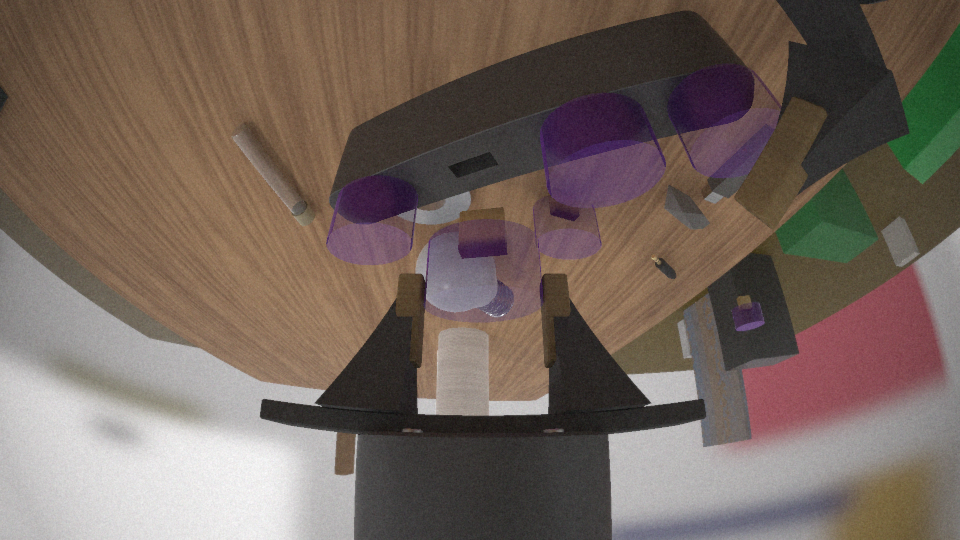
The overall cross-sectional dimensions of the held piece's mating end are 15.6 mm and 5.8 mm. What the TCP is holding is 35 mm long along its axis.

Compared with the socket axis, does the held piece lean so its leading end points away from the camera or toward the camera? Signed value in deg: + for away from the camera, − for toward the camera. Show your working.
Leading end at (482, 213)
30 mm back along its center line: (482, 291)
If it were straight, that would be at (482, 291)
The difference has a component of 0.0 px away from the camera
At about 1.34 px/mm, that's 0.0 / 1.34 = 0.0 mm
Its back end leans asin(0.0 / 30) = 0° that way
Answer: 0
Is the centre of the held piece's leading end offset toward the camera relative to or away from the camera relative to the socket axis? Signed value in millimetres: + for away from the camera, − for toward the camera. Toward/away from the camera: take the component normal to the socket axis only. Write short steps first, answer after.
Leading end at (482, 213), socket at (472, 165)
Gap along the axis ≈ 16.3 mm
Pushed straight in, it lands at (482, 179)
Its miss has a component of 14.0 px away from the camera
Scale that way ≈ 1.82 px/mm
Offset = 14.0 / 1.82 = 7.7 mm
Answer: 7.7
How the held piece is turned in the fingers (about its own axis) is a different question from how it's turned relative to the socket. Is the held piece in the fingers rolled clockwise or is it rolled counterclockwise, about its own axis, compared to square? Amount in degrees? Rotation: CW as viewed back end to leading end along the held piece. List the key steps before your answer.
Across its leading end, its midline runs from (462, 215) to (503, 211)
Square in the fingers, that would run from (462, 213) to (503, 213)
So it's rolled about 9° counterclockwise
Answer: counterclockwise, 9°
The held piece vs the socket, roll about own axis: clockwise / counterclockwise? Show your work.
Across its leading end, its midline runs from (462, 215) to (503, 211)
Matched to the socket, that would run from (464, 219) to (502, 208)
So it's rolled about 16° clockwise
Answer: clockwise
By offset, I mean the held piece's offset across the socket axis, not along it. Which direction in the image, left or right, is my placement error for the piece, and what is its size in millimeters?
Right, 3.8 mm
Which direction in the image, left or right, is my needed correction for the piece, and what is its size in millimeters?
Left, 3.8 mm
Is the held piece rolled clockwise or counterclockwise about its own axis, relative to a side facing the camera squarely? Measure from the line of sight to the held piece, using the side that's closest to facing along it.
counterclockwise
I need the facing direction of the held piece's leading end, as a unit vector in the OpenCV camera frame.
[0.00, -0.88, 0.48]
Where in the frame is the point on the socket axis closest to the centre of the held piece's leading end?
(472, 200)
